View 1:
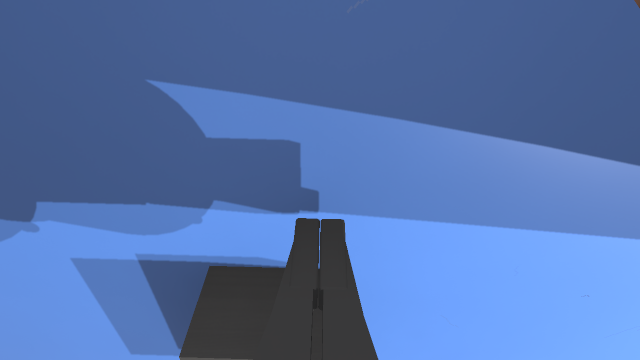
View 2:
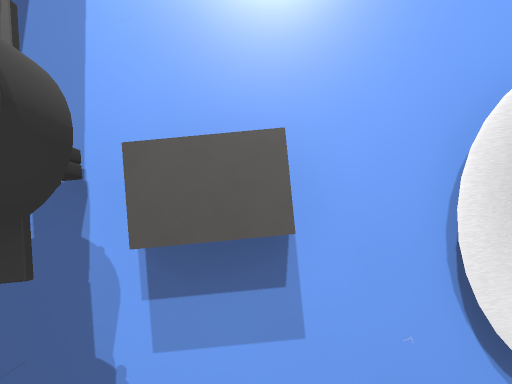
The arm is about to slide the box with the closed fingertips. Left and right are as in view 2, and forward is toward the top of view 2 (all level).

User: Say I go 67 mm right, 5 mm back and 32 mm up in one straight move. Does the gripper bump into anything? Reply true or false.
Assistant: true
